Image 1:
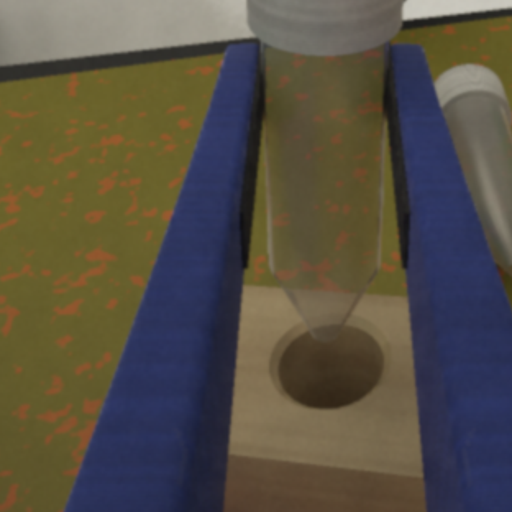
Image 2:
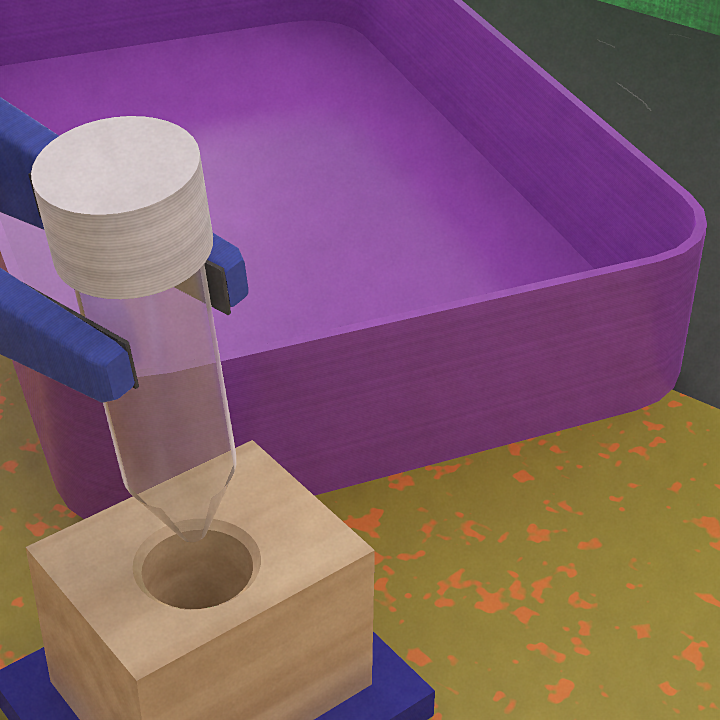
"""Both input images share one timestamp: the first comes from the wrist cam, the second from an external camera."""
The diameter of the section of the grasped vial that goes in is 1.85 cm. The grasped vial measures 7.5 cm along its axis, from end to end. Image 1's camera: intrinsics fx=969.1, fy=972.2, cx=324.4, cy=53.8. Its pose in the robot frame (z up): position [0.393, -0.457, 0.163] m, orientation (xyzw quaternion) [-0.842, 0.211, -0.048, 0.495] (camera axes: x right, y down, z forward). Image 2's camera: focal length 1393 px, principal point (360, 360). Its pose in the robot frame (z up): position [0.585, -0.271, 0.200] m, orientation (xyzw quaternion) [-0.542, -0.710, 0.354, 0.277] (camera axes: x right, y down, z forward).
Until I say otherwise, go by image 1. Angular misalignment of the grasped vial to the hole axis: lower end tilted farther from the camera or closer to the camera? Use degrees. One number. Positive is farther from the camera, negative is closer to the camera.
0
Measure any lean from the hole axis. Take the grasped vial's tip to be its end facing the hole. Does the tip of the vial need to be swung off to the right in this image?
Yes.
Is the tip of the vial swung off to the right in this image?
No.
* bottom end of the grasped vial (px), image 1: (324, 332)
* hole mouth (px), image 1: (329, 359)
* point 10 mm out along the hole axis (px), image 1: (322, 318)
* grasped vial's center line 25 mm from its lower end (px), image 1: (324, 218)
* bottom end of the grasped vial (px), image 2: (193, 531)
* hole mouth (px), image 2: (197, 562)
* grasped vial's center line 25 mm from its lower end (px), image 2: (171, 428)
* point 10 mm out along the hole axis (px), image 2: (193, 519)
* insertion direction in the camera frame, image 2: [-0.01, 0.80, 0.60]
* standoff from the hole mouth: 7.0 mm
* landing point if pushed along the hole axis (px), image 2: (195, 561)
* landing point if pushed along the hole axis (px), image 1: (329, 360)
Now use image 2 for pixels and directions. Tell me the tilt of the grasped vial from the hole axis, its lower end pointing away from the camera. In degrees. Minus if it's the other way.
6
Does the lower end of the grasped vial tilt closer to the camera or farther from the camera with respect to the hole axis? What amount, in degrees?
6 degrees farther
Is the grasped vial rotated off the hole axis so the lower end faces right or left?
right
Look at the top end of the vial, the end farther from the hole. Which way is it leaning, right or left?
Left
